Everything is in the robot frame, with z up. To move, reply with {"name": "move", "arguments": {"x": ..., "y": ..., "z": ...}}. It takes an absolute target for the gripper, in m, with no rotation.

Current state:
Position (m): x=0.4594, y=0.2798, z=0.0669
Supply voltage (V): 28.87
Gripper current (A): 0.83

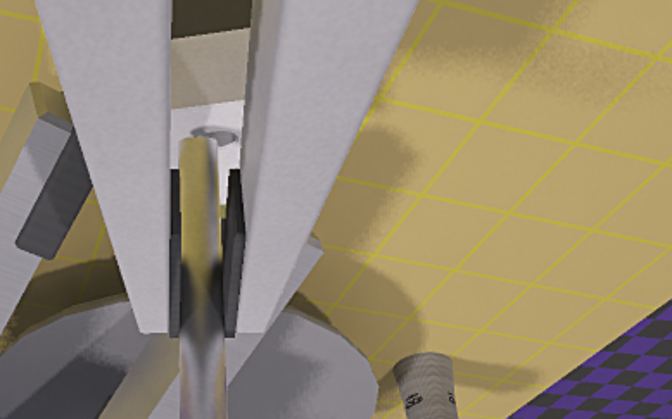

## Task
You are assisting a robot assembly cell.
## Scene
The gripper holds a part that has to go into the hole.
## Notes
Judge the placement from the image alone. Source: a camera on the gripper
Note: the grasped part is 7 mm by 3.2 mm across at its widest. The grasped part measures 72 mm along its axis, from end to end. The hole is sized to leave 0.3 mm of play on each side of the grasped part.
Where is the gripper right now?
x=0.4594, y=0.2798, z=0.0669
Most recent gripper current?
0.83 A
